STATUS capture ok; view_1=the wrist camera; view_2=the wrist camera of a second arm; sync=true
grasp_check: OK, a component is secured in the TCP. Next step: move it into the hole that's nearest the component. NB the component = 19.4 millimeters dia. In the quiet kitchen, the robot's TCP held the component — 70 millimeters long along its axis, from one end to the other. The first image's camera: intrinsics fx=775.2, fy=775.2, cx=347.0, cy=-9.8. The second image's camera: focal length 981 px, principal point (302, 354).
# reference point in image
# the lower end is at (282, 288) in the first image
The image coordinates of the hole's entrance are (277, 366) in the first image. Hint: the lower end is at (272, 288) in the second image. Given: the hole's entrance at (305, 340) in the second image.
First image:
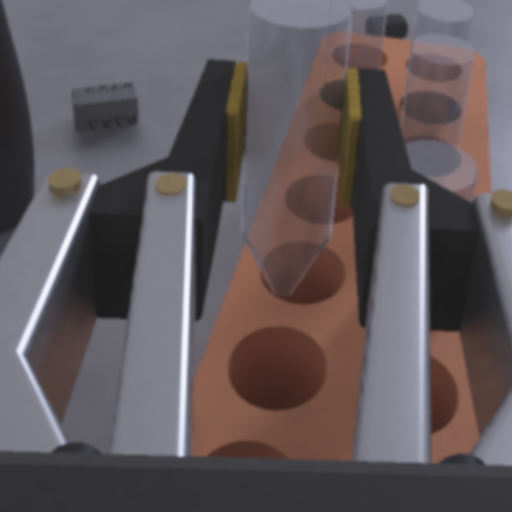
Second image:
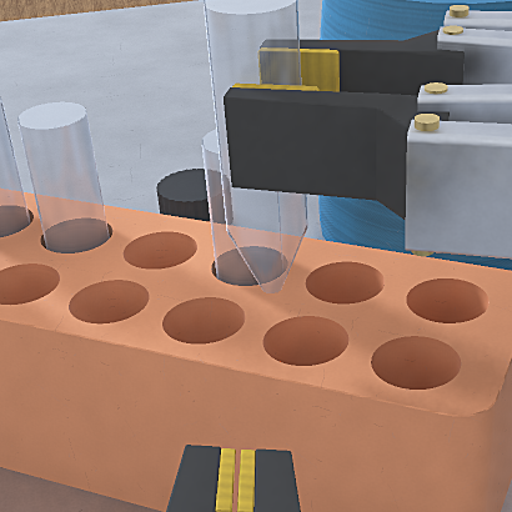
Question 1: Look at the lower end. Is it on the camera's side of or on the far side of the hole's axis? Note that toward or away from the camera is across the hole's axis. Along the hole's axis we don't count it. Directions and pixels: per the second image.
far side

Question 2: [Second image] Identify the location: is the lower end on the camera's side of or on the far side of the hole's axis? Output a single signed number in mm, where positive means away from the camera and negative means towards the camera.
2

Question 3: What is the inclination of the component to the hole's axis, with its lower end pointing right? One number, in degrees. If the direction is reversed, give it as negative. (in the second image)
0
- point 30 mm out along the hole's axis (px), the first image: (284, 262)
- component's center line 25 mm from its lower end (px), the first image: (288, 198)
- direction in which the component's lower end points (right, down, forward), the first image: [-0.08, 0.91, 0.41]
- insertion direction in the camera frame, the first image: [-0.08, 0.91, 0.41]
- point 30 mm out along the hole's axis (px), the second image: (300, 237)
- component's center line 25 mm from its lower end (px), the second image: (265, 197)
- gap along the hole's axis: 15 mm
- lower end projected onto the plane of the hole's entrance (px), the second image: (275, 337)
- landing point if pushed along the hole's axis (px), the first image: (279, 336)
